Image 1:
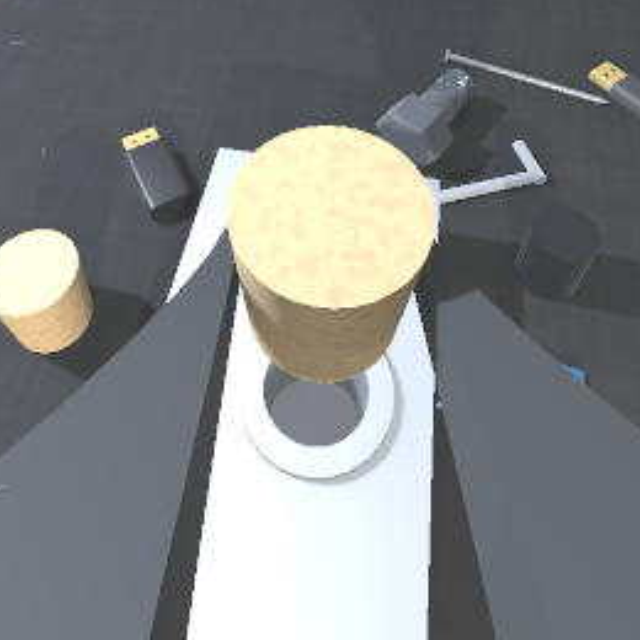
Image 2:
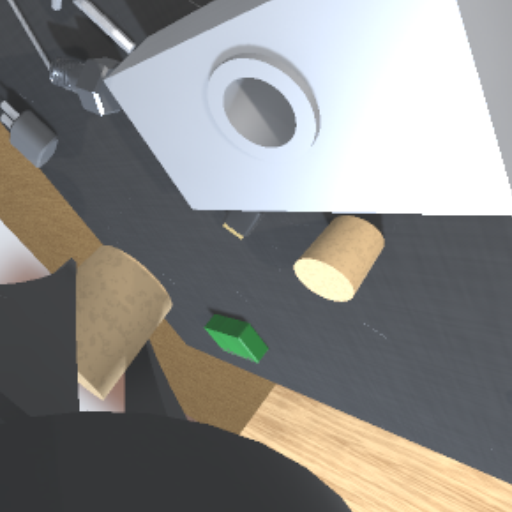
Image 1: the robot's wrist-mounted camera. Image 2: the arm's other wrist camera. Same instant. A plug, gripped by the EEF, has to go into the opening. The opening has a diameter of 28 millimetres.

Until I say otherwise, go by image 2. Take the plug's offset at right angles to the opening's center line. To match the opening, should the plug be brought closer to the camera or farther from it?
Farther
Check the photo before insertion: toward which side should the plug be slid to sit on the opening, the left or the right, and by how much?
The left, 5 mm
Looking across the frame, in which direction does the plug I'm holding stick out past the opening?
To the right.
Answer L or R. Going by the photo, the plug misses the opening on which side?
R
